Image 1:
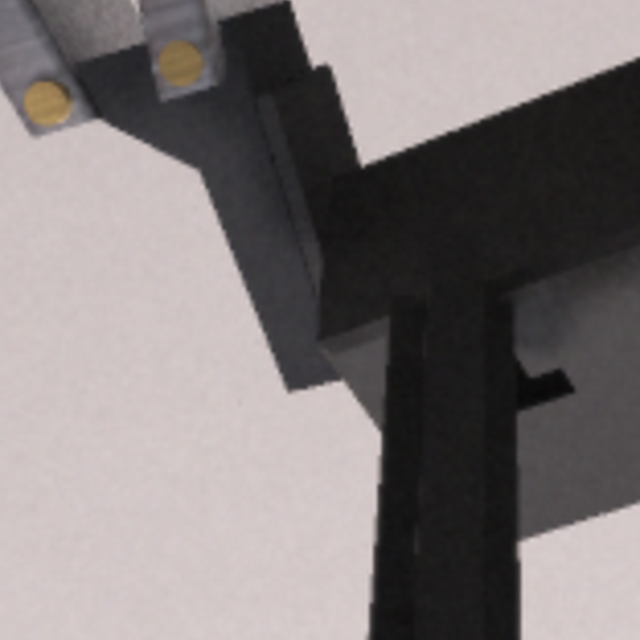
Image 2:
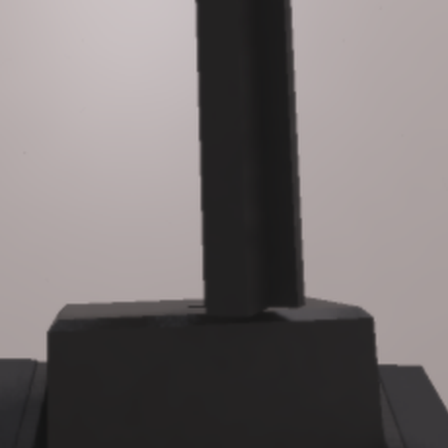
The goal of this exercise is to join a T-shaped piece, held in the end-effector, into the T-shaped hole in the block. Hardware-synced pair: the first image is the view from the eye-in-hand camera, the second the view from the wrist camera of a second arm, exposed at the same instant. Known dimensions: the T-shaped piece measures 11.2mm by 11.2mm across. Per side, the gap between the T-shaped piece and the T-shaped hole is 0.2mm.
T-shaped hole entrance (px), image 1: x=496, y=371
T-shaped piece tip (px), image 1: x=454, y=277
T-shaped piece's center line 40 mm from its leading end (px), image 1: x=446, y=624
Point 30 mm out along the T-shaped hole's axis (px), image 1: x=508, y=630
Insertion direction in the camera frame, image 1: [0.01, -0.61, 0.79]
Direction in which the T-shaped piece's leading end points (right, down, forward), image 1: [0.04, -0.57, 0.82]
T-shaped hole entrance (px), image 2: x=238, y=306
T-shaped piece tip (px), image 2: x=243, y=309
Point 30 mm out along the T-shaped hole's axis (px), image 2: x=226, y=72
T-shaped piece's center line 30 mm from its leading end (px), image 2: x=234, y=43
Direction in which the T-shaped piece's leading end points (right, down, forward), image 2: [0.02, 0.99, -0.15]
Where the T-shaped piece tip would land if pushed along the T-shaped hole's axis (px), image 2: x=243, y=314
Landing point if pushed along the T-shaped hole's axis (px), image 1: x=454, y=274
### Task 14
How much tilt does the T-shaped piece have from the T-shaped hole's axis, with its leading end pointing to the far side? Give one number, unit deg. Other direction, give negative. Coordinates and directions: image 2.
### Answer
3.0
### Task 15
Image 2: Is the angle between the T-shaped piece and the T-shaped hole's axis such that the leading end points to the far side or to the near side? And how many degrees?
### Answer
Far side, 3.0°
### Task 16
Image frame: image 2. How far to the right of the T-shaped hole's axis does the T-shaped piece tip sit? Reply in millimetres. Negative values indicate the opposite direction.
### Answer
0.6
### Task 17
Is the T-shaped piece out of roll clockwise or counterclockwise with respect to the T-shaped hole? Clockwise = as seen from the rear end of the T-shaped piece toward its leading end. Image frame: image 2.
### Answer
Clockwise
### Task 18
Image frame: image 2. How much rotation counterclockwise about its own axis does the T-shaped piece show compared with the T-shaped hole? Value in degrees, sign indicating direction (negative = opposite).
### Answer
-28.4
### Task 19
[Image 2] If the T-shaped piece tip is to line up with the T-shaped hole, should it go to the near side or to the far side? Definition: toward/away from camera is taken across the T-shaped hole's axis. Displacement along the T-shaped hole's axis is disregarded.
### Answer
Far side
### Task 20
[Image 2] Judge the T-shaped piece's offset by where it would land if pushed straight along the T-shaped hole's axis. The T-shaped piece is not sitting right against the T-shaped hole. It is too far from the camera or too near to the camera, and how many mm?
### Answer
Too near to the camera, by 12.8 mm.
